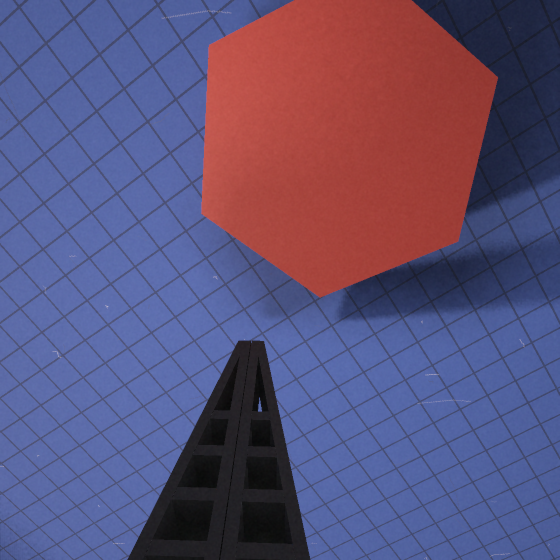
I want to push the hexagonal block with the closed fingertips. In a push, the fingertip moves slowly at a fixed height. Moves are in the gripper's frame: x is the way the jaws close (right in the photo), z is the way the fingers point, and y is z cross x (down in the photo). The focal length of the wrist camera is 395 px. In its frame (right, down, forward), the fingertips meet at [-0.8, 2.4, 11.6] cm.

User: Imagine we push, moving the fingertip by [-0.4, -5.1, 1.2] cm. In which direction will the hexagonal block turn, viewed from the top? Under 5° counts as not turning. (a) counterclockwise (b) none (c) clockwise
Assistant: c
